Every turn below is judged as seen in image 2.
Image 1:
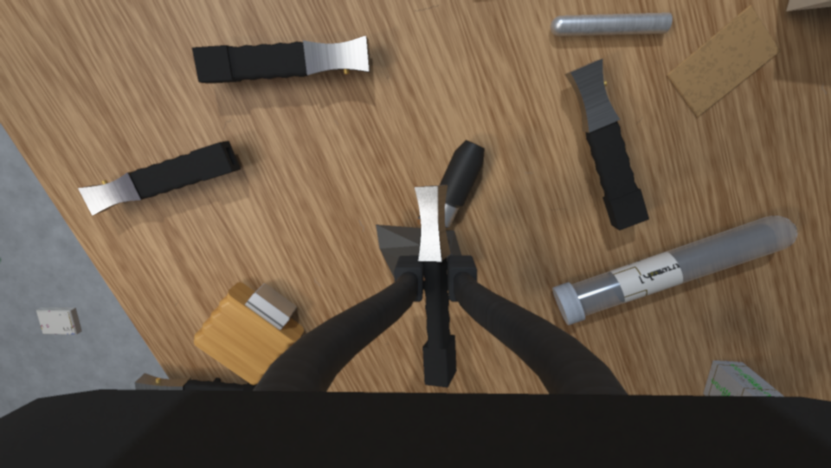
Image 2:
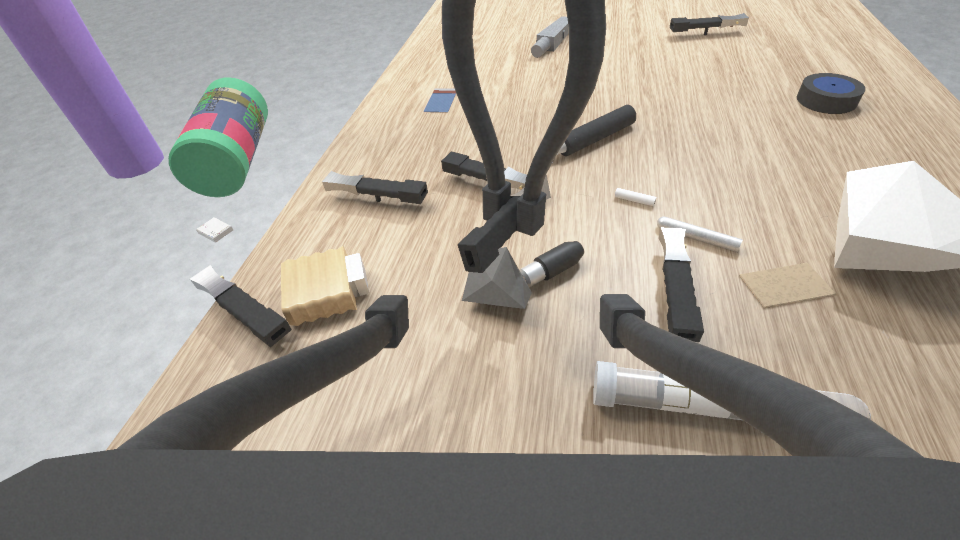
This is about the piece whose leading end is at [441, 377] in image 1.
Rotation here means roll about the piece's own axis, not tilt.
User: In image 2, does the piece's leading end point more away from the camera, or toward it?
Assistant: Toward
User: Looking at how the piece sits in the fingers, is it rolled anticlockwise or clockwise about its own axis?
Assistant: Anticlockwise
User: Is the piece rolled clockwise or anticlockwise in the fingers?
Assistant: Anticlockwise
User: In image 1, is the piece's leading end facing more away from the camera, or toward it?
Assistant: Away
